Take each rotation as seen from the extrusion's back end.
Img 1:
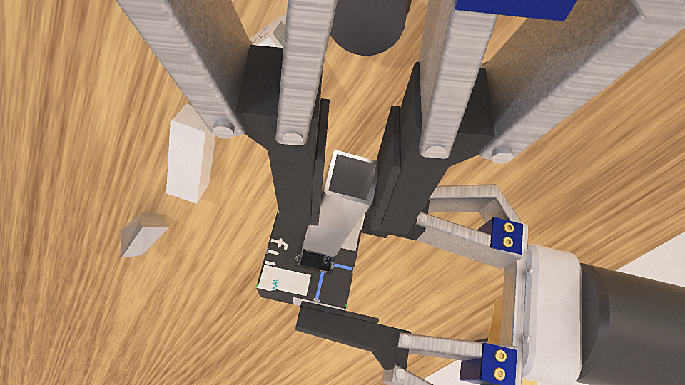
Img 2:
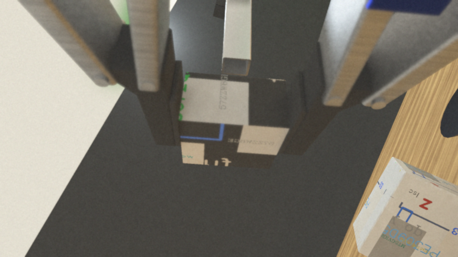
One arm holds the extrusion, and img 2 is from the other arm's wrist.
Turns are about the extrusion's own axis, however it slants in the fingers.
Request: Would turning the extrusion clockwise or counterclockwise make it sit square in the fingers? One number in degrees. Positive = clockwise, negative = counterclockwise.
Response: -8
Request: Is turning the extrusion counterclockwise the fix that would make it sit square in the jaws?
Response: Yes
